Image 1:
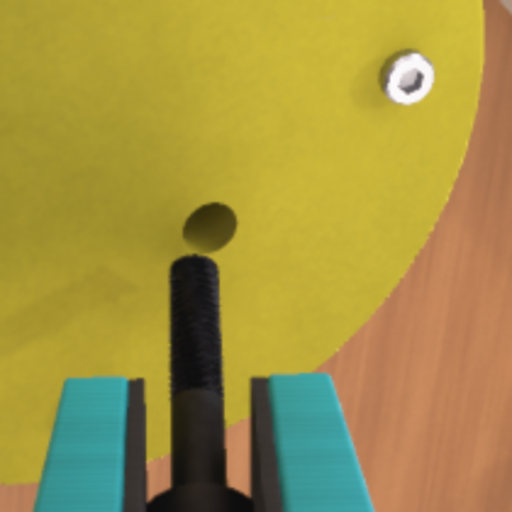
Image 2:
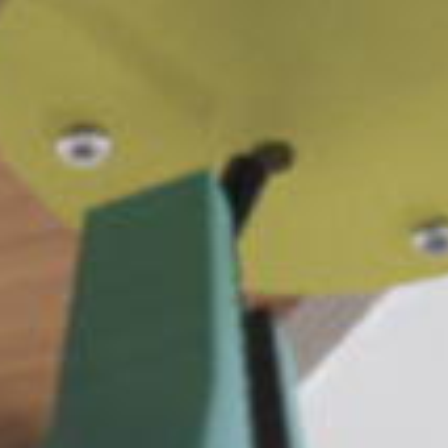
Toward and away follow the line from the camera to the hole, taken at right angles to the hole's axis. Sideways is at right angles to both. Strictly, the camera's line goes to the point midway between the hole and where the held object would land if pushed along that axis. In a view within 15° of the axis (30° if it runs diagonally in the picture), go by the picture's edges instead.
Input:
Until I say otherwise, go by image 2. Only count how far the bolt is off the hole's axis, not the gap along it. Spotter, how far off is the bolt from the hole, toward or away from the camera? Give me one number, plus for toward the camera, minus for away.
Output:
+2 mm

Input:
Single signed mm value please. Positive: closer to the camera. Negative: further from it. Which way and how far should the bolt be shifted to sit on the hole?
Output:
-2

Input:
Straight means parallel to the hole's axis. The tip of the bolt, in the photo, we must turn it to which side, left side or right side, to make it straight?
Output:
left

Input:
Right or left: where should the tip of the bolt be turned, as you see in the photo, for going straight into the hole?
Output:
left

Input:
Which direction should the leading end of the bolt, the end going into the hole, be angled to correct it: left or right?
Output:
left

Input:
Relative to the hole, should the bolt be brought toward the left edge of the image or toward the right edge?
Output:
It should be brought toward the right edge.

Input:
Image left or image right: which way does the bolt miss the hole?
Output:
Image left

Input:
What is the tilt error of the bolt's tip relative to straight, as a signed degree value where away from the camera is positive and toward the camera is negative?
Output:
+13°
